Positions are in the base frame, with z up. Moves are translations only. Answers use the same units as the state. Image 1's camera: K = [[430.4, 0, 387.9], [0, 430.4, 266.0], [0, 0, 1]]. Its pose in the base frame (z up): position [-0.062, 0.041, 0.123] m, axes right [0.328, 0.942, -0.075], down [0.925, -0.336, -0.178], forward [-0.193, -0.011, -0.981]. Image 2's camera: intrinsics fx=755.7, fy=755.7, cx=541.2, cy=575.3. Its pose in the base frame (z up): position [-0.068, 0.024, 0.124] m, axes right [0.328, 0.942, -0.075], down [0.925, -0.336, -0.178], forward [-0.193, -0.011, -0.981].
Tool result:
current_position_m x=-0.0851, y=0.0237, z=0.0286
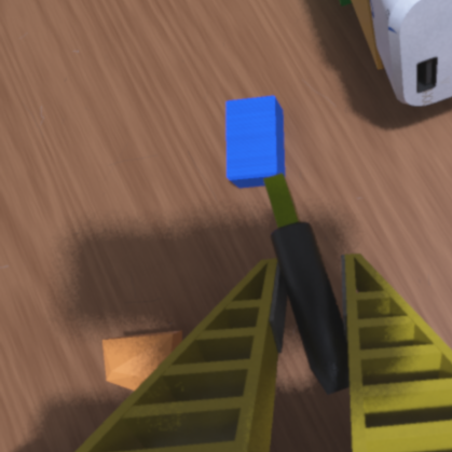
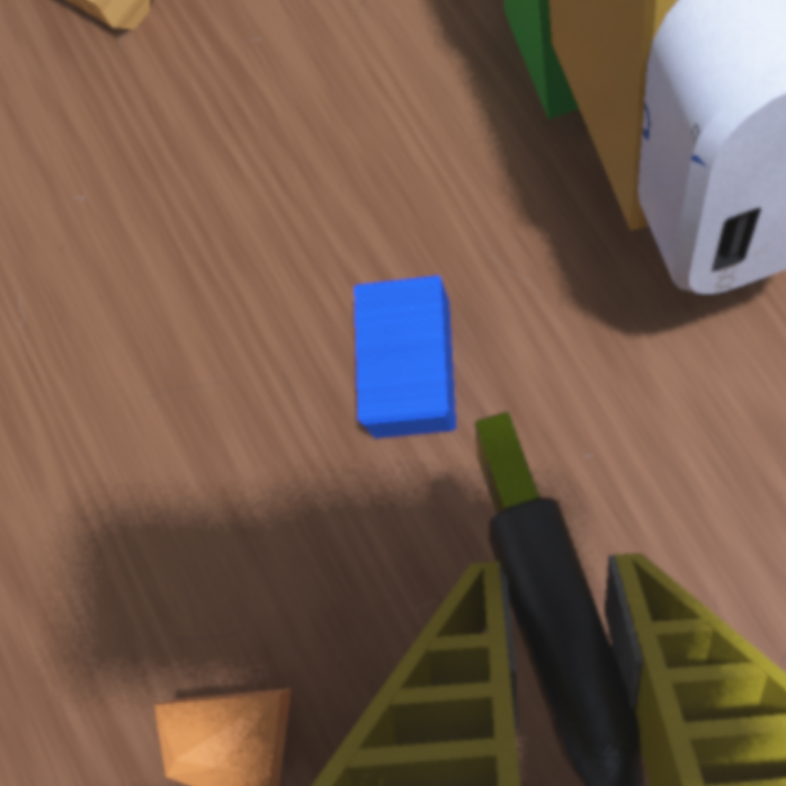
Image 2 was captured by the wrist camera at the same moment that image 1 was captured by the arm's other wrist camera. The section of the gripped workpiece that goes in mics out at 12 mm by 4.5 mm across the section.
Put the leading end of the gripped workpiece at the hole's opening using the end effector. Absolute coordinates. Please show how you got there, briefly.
Now at x=-0.0851, y=0.0237, z=0.0286
Move by x=-0.0200, y=0.0434, z=-0.0107
x: -0.0851 - 0.0200 = -0.1051
y: 0.0237 + 0.0434 = 0.0671
z: 0.0286 - 0.0107 = 0.0179
Final answer: x=-0.1051, y=0.0671, z=0.0179
